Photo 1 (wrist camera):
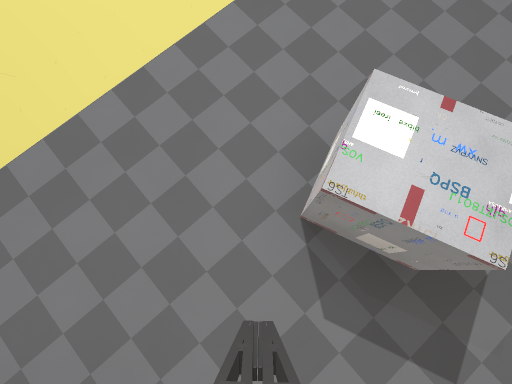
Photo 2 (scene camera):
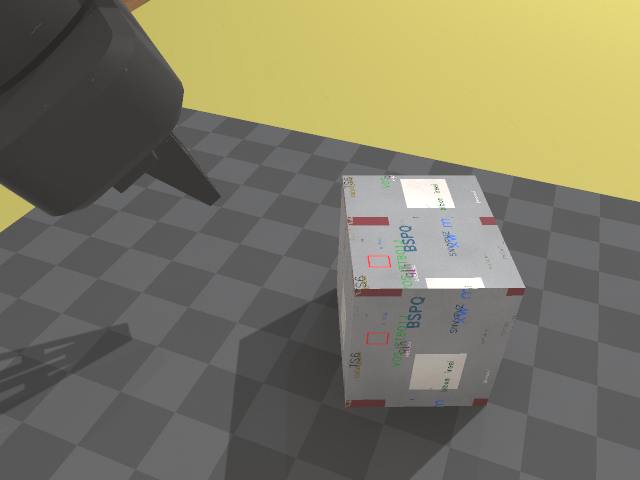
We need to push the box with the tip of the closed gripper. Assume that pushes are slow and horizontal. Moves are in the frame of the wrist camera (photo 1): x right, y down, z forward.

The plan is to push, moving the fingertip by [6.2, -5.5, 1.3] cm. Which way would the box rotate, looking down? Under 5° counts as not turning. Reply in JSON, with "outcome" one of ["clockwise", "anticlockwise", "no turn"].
{"outcome": "no turn"}

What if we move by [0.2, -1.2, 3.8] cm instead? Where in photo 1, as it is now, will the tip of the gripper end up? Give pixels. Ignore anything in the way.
[261, 272]

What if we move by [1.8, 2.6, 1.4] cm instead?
[299, 372]
